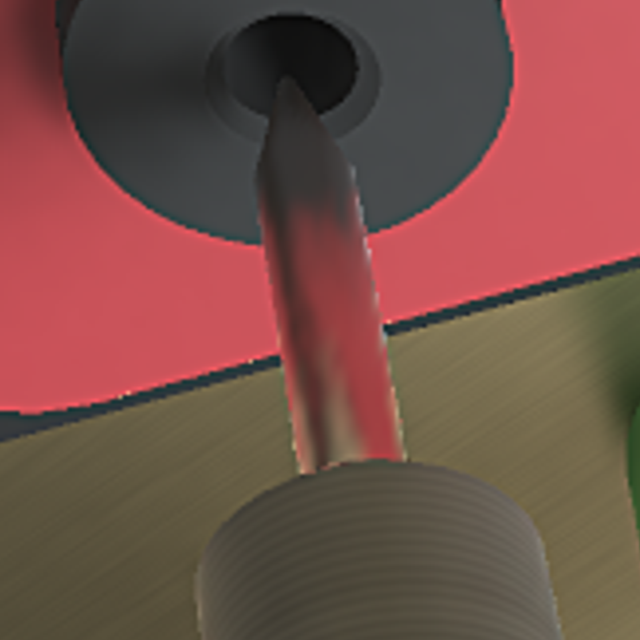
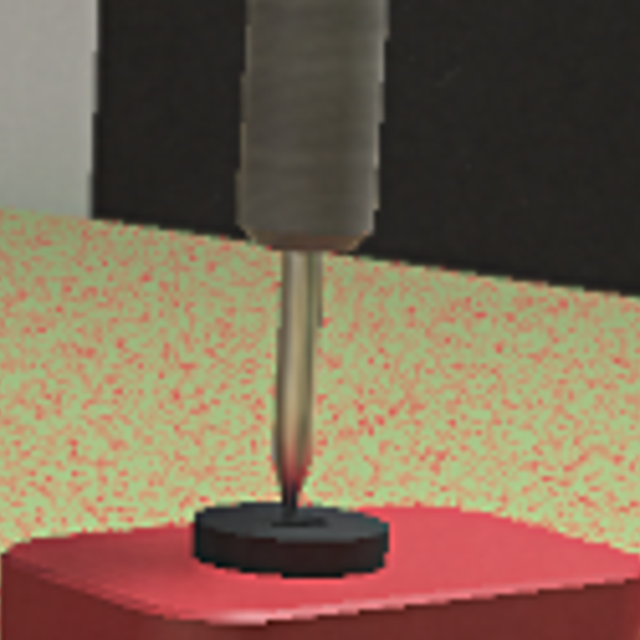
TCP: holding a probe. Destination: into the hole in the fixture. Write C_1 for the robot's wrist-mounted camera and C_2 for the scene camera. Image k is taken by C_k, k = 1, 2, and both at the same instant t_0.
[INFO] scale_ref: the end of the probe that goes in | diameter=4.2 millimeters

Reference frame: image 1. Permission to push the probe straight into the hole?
Yes. It's lined up and straight, so guide it straight in.
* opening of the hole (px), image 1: [293, 81]
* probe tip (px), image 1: [287, 82]
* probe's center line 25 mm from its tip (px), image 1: [361, 513]
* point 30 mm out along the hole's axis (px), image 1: [383, 610]
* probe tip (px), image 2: [288, 519]
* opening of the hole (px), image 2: [291, 520]
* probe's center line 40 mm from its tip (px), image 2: [312, 104]
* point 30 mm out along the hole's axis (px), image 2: [308, 211]
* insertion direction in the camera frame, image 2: [-0.06, 0.98, 0.20]
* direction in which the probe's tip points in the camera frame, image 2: [-0.06, 0.98, 0.20]
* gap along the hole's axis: 0.2 mm
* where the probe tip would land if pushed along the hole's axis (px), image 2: [288, 520]
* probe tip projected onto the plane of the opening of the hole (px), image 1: [287, 79]
